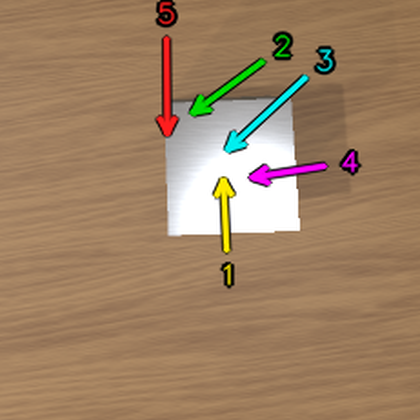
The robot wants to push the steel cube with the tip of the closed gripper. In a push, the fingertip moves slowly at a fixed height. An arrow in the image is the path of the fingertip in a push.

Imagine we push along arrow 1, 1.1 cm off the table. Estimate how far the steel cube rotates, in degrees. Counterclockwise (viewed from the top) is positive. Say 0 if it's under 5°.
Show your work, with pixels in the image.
The push goes from (226, 250) to (223, 180).
In the image, it goes mostly up.
The center of mass is at (224, 157). Projected to the push's height, it's at (222, 152).
The push's line passes through the center of mass.
Pushing up, through the center of mass, slides it with almost no turn.
Answer: 0
